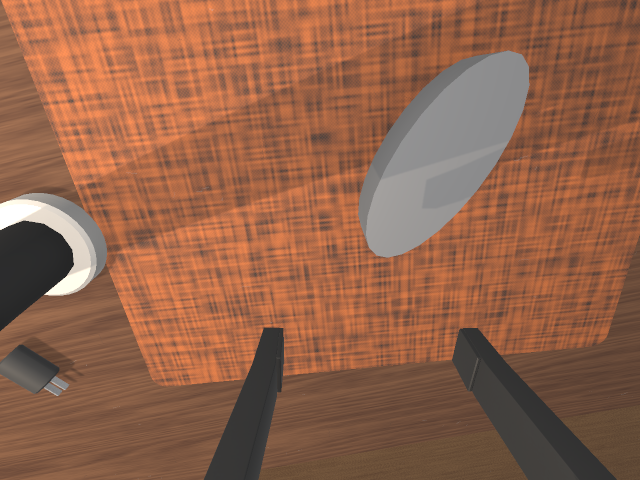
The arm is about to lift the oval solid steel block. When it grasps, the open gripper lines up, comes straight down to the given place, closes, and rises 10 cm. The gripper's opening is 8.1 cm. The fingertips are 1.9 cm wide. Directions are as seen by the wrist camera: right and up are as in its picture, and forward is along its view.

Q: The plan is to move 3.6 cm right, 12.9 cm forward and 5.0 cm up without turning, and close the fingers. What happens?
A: It slips out of the fingers as they lift.

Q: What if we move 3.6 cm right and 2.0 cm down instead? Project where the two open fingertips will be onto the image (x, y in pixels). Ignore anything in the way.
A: [361, 386] and [531, 386]

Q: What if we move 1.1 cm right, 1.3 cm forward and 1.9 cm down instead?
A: [309, 375] and [468, 375]
